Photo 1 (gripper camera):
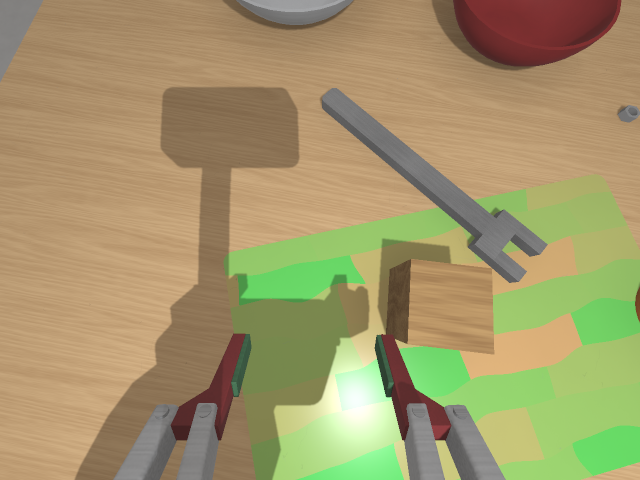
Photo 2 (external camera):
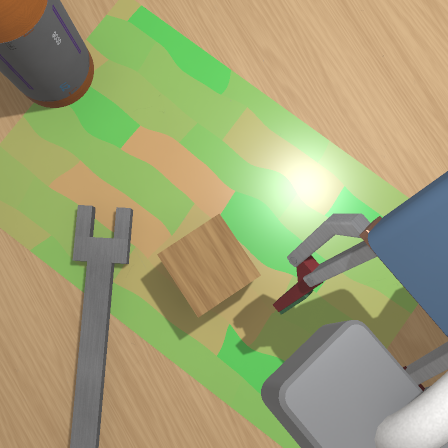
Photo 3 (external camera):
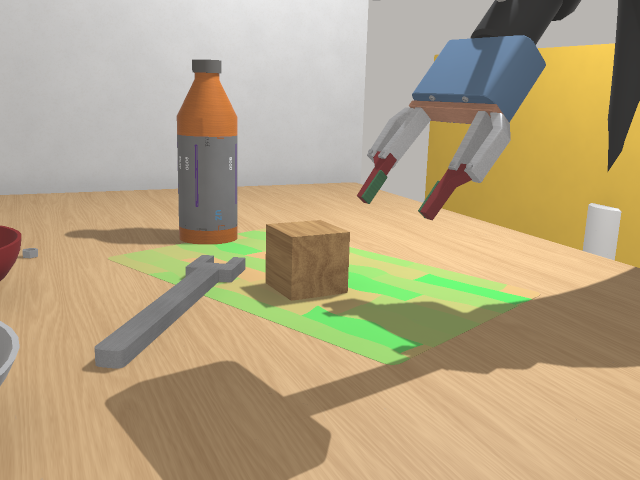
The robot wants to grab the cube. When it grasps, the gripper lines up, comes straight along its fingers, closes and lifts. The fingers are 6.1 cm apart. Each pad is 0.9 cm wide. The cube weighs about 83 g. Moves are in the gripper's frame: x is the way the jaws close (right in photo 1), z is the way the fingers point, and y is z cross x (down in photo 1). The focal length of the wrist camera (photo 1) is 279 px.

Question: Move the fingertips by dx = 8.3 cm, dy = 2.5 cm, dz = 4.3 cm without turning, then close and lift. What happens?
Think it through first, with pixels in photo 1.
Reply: Open fingertips: [391, 318] and [481, 319]
Their height above the table: 3.3 cm
Way in: clear.
The fingers overlap it by 2.7 cm from their tips.
Width at the pads: 5.3 cm
Once gripped, the pads press on it head-on.
Weight: about 83 g
Center of mass: [433, 305]
The pads can hold that.
Answer: It's held firmly, and lifts cleanly.

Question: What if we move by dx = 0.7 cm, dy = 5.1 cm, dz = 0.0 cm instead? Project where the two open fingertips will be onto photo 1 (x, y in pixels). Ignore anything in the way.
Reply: [271, 405] and [378, 405]

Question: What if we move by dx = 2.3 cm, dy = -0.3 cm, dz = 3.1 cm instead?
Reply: [302, 295] and [405, 296]

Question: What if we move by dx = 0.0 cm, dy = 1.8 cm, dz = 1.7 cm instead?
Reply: [259, 340] and [366, 341]

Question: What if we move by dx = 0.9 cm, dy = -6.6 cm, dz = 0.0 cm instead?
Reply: [259, 213] and [418, 216]
